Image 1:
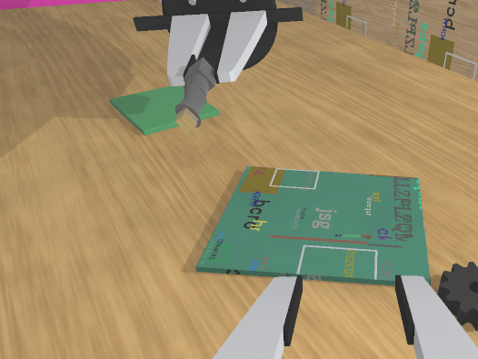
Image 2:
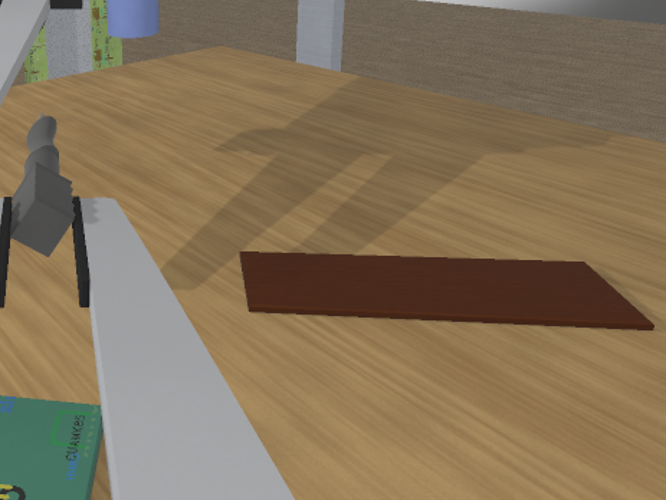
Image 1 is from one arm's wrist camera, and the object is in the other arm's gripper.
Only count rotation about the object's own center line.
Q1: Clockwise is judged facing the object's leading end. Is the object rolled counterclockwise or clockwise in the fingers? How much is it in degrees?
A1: 31° counterclockwise
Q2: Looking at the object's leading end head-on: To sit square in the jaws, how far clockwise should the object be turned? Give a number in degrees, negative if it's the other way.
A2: 31
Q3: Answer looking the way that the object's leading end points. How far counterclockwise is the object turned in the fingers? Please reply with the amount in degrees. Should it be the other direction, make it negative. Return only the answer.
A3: -31
